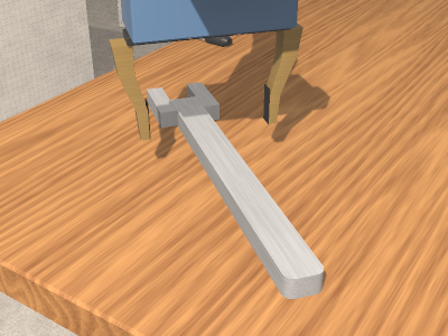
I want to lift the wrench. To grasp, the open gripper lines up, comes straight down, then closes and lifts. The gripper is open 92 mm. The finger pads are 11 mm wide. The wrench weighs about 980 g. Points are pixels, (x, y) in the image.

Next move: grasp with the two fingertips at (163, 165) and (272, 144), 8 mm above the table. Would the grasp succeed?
Yes.
